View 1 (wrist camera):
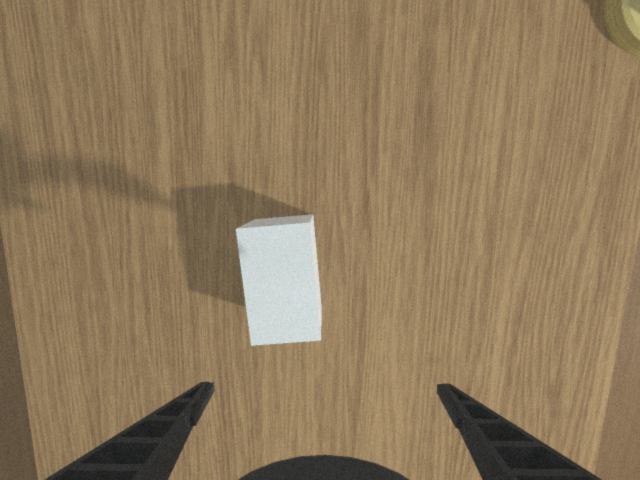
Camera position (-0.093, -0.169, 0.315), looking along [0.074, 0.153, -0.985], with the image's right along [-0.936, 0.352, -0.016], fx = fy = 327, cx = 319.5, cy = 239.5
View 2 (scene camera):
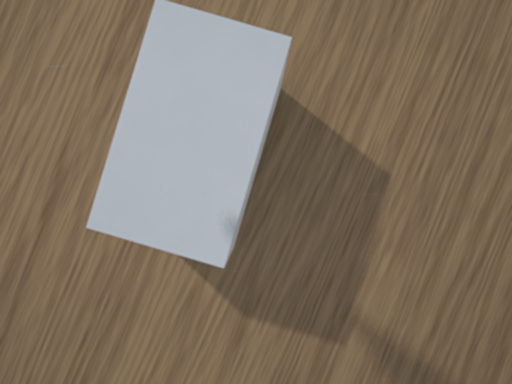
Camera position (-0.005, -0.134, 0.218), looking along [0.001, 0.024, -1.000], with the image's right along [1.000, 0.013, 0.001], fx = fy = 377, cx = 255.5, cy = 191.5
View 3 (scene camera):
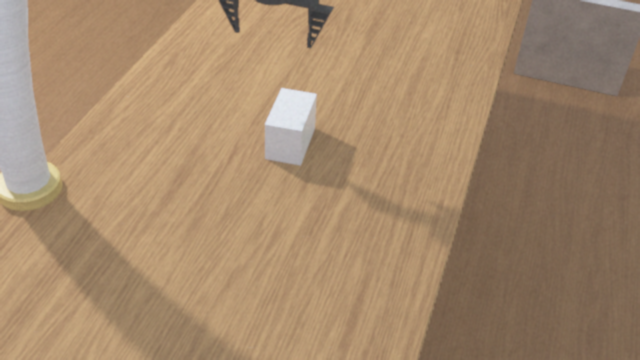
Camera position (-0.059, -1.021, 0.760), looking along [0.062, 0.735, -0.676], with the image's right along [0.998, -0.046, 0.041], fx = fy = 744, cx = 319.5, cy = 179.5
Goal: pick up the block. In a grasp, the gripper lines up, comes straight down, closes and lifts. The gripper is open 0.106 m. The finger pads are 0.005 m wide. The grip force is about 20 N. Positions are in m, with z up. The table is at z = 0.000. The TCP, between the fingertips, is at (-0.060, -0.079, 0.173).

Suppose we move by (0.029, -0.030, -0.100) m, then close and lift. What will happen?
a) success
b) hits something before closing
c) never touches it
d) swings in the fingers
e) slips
c
